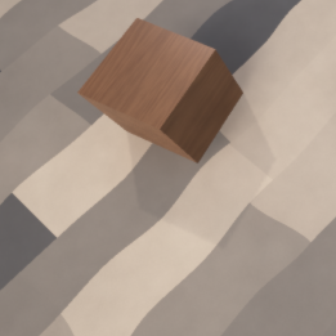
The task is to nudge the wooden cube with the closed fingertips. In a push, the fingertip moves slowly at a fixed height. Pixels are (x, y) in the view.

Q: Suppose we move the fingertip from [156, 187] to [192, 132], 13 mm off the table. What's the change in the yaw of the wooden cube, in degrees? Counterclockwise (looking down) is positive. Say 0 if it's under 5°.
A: 17

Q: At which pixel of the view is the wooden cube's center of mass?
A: [168, 92]

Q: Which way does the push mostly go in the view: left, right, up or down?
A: up
